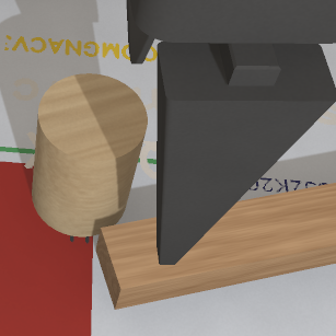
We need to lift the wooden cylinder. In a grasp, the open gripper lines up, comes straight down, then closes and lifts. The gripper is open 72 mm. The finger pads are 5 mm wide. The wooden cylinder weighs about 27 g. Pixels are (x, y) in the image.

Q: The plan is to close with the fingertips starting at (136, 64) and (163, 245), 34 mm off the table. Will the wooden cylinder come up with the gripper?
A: No.
